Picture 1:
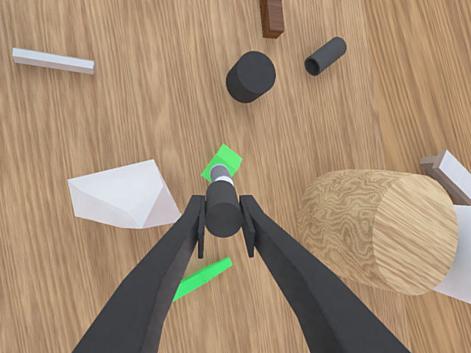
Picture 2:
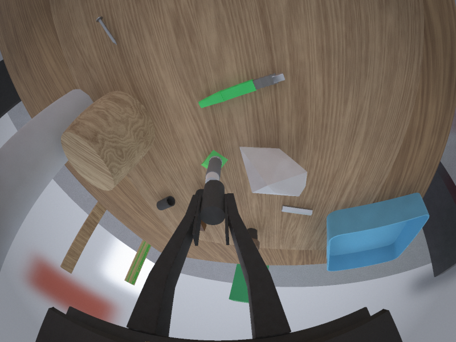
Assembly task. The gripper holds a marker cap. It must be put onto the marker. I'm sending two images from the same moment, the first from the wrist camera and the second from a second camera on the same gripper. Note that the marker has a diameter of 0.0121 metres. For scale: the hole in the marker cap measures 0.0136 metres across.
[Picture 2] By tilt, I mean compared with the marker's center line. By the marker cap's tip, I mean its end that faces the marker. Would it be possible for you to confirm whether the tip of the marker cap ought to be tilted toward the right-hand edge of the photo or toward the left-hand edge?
It ought to be tilted toward the right-hand edge.
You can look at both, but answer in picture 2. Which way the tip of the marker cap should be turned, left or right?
It should be turned to the right.
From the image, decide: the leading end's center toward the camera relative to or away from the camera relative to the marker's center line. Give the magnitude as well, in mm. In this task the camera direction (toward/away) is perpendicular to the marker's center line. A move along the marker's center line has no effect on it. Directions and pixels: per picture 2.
toward, 0.6 mm
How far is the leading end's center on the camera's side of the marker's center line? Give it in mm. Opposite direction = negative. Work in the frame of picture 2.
+0.6
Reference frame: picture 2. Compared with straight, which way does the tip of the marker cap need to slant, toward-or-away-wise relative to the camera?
Toward the camera
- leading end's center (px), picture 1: x=221, y=194
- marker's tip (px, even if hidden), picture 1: x=225, y=192
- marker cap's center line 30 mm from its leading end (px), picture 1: x=223, y=216
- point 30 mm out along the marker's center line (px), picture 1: x=232, y=212
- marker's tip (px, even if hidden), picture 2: x=211, y=186
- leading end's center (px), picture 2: x=214, y=188
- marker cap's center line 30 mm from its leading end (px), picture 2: x=212, y=212
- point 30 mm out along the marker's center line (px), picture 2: x=206, y=210
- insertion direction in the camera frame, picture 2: [0.02, -0.48, 0.88]
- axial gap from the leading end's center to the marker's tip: 2.8 mm
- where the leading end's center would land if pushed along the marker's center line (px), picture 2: x=214, y=186
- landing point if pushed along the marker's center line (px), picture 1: x=220, y=192
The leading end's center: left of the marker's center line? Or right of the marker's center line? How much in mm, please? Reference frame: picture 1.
left, 2.8 mm
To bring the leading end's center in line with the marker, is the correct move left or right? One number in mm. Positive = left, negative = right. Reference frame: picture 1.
-2.8
